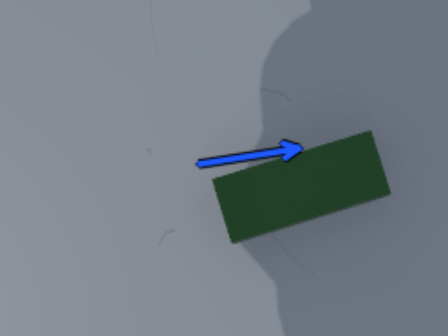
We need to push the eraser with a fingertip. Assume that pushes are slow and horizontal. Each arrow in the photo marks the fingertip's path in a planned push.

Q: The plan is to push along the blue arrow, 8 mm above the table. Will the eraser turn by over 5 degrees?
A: No.
